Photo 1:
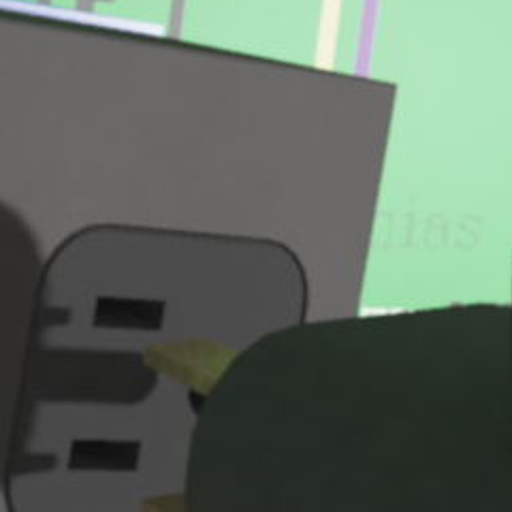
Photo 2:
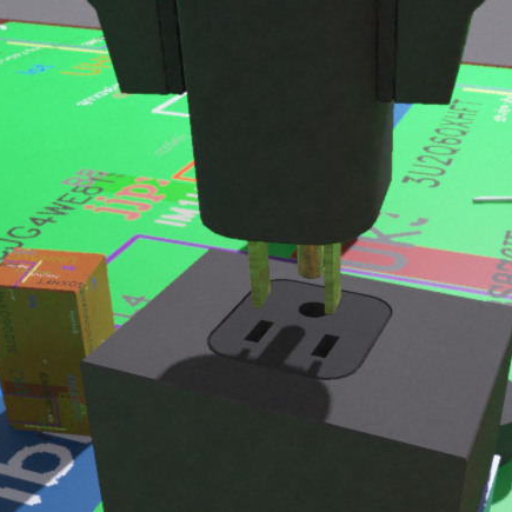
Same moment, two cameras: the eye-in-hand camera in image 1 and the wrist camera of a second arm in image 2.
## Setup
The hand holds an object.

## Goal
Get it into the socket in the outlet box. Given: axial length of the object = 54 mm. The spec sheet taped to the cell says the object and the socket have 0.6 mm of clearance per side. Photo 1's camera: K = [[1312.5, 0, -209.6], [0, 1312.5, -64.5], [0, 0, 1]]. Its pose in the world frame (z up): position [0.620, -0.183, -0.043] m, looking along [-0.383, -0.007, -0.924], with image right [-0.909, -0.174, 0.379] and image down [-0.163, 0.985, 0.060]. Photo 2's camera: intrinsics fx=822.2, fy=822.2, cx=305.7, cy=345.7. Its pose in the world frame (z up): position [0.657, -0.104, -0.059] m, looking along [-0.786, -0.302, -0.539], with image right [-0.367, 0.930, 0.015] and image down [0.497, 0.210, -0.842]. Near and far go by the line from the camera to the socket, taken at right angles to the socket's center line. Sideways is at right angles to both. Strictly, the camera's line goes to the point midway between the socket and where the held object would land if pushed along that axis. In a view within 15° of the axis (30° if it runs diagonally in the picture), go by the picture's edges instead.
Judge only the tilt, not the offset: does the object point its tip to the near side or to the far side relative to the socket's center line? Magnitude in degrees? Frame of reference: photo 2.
0 deg
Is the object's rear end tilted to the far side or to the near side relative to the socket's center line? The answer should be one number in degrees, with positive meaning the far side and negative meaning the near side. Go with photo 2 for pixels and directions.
0
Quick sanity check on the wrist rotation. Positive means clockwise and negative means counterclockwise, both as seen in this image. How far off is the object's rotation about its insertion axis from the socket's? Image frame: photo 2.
-9°
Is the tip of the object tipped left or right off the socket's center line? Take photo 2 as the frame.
Right
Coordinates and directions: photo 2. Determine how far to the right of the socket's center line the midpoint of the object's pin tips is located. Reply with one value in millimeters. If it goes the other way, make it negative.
0.1
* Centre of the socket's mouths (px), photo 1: (163, 386)
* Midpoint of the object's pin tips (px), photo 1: (220, 417)
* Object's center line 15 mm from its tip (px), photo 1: (355, 489)
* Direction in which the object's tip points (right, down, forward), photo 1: [-0.37, -0.02, 0.93]
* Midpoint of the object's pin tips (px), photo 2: (303, 289)
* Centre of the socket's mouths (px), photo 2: (302, 324)
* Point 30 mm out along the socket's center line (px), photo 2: (304, 166)
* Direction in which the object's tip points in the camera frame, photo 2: [0.03, 0.84, 0.54]
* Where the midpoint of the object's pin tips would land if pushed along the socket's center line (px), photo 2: (303, 323)
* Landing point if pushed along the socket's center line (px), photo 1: (166, 386)
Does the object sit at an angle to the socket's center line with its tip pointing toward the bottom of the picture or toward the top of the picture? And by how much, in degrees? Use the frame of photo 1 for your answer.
Down, 2 deg
